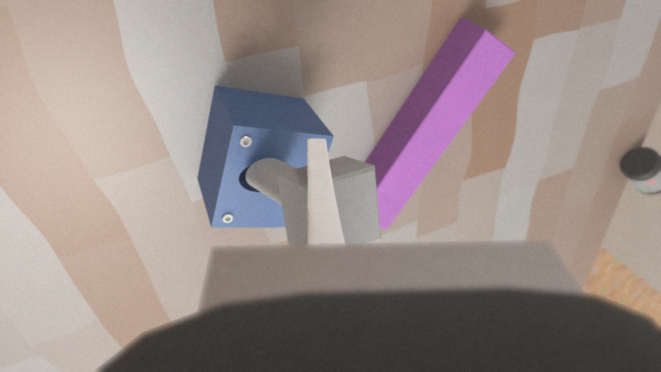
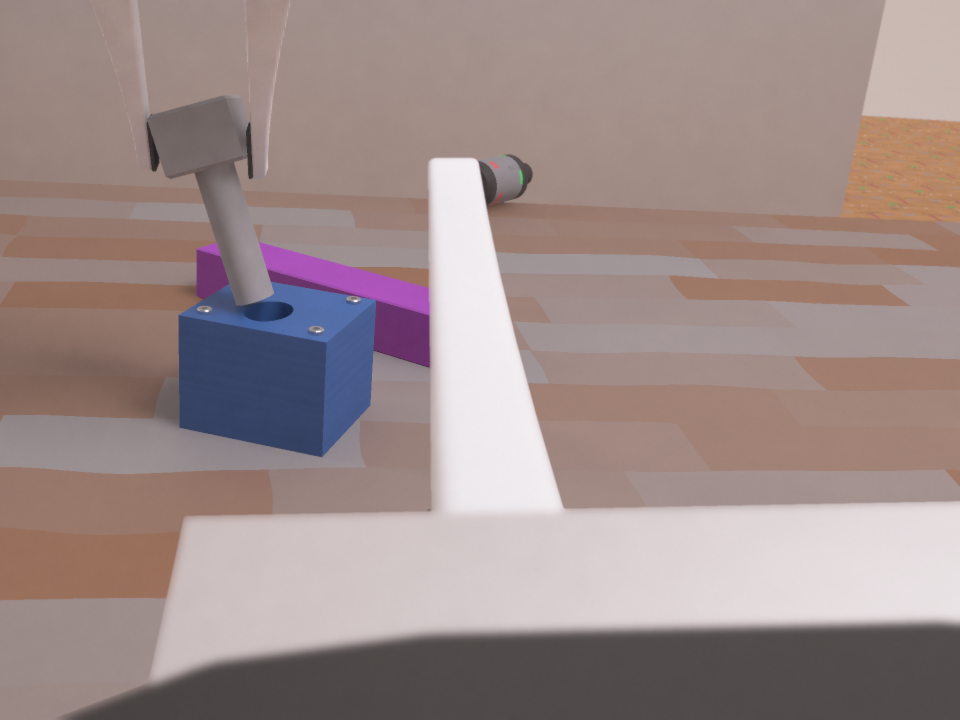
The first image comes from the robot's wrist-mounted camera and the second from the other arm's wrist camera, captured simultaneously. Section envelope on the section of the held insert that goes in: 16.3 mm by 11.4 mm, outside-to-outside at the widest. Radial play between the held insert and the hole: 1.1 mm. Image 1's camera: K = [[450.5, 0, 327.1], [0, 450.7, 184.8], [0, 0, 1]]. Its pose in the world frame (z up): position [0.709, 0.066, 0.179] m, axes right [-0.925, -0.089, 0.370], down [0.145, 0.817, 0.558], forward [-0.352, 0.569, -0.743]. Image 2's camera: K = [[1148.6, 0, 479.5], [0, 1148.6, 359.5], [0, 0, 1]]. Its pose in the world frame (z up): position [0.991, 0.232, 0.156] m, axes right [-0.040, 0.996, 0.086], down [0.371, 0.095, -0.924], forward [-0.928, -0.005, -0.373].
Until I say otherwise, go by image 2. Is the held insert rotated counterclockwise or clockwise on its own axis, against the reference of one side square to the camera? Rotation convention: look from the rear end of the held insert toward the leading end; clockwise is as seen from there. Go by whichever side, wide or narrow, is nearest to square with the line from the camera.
Clockwise

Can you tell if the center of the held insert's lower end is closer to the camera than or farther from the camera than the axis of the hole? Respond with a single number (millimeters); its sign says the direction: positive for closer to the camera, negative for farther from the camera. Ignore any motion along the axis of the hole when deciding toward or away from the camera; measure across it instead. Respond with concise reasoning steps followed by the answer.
Image 2: leading end at (255, 298), hole at (268, 311)
Image 1: leading end at (265, 173), hole at (261, 177)
Let g be the gap along the axis, d the offset away from image 2's camera, and s the offset to the right in image 2
s ≈ -4.1 mm
In image 2 it looks 3.6 mm out along the axis: 0.94 g + 0.34 d = 3.6
In image 1 it looks 2.2 mm across the axis (right is positive): 0.99 d - 0.16 s = 2.2
Solving: g = 3.3 mm, d = 1.6 mm
Answer: -1.6

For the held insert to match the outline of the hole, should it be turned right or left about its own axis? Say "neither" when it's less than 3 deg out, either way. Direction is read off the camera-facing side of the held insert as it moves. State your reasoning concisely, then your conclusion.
Across its leading end, its midline runs from (237, 303) to (273, 293)
Matched to the hole, that would run from (238, 302) to (271, 295)
So it's rolled about 17° right
Answer: Left

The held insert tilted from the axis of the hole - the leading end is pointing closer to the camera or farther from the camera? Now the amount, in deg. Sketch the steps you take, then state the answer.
If it were straight, the held insert would be seen about 71° from end-on
It's seen about 83° from end-on
Its rear end leans 83 - 71 = 12° farther from the camera, so its leading end points closer to the camera
Answer: Closer, 12 deg
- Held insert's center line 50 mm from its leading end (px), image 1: (331, 207)
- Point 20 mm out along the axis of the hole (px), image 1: (276, 208)
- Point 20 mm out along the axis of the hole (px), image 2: (270, 246)
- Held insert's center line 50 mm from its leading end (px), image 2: (203, 133)
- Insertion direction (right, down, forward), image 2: [-0.09, 0.92, 0.37]
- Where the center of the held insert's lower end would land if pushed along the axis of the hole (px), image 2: (255, 309)
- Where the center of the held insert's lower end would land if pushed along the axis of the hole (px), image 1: (263, 168)

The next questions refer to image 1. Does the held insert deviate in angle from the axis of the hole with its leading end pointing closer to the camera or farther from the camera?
Farther

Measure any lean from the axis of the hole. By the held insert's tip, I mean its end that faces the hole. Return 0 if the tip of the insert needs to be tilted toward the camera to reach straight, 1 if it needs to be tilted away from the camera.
0
